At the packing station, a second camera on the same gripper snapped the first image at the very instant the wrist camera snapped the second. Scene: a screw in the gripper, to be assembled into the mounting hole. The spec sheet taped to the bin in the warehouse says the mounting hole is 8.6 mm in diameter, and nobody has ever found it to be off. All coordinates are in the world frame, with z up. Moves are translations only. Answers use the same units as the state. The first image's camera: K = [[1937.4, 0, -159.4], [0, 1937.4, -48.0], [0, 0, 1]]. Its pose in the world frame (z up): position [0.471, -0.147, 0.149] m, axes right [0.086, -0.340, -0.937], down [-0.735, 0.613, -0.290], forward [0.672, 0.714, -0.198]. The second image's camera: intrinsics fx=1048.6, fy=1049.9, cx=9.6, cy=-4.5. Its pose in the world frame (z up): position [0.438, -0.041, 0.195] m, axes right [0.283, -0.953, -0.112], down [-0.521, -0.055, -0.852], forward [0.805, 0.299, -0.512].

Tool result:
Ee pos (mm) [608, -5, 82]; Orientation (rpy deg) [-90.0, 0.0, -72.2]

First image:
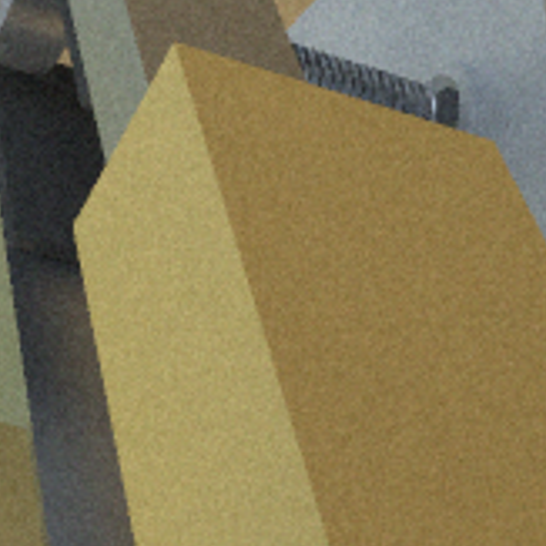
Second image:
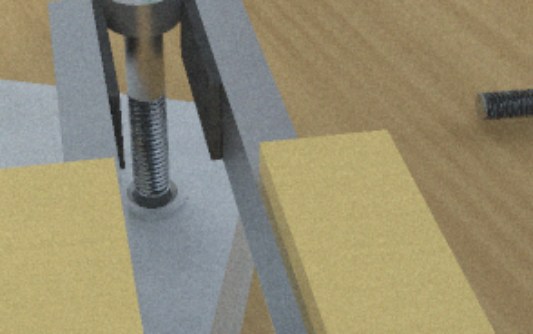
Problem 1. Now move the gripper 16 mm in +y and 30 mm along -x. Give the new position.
[578, 11, 82]
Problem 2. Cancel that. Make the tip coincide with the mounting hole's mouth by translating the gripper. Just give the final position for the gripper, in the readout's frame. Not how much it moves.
[608, -5, 80]
